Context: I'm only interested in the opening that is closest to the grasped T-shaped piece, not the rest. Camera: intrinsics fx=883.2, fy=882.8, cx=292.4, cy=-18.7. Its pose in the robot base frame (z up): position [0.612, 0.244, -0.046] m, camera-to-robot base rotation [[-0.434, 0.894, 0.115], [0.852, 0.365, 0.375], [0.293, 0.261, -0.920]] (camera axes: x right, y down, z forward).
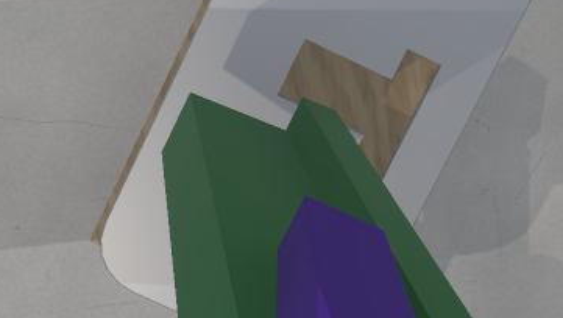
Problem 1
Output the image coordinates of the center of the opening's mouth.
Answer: (351, 95)

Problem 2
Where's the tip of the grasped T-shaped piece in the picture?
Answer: (241, 147)

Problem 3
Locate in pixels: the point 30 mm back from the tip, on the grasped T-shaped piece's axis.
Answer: (268, 229)

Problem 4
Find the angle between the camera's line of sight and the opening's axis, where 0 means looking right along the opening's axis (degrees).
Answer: 15 degrees

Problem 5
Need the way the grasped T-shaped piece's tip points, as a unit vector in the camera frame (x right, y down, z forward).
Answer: [-0.18, -0.21, 0.96]

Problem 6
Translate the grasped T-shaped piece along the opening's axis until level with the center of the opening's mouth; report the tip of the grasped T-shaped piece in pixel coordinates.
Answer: (247, 121)

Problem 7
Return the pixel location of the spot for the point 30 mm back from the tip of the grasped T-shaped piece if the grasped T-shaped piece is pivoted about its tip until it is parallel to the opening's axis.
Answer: (228, 213)

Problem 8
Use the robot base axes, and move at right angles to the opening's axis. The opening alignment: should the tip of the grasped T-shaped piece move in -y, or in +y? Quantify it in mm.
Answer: +y, 15.0 mm

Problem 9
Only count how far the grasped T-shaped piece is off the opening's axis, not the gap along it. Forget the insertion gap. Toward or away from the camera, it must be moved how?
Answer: Toward the camera

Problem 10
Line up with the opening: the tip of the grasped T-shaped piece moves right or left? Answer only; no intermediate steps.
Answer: Right

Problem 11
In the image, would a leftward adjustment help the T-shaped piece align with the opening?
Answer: No

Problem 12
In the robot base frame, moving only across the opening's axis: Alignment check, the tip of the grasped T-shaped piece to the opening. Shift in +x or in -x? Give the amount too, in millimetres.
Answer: -x, 13.5 mm

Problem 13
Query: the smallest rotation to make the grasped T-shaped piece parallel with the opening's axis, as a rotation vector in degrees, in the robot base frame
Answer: [12, 0, 0]

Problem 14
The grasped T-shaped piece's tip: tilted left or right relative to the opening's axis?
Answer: Left

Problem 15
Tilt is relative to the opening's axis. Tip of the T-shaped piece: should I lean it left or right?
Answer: Right.

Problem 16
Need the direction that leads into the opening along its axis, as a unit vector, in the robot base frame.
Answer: [0.00, 0.33, -0.94]

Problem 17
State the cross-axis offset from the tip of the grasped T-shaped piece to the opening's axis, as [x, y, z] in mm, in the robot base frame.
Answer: [-13.5, 15.0, 5.3]

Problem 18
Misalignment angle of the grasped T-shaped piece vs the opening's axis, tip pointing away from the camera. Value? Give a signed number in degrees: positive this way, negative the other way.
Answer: -5

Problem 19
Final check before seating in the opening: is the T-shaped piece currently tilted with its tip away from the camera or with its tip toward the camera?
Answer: It is tilted with its tip 5° toward the camera.
